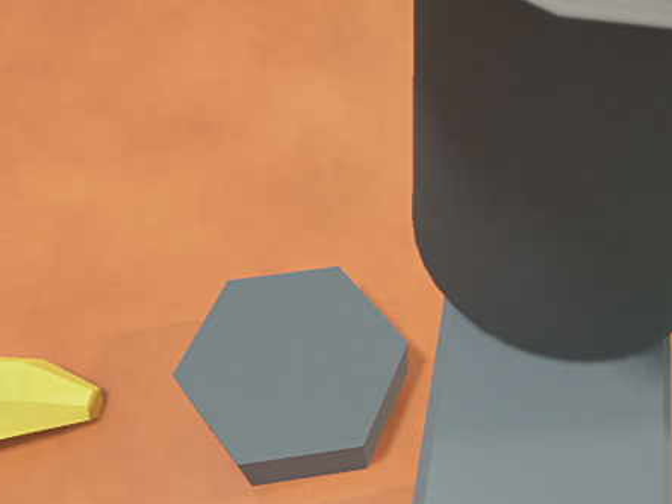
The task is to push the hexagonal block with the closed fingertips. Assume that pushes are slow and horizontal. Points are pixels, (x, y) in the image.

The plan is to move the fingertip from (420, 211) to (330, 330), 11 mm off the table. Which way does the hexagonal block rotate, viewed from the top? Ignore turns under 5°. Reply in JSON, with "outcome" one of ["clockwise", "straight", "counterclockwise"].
{"outcome": "straight"}
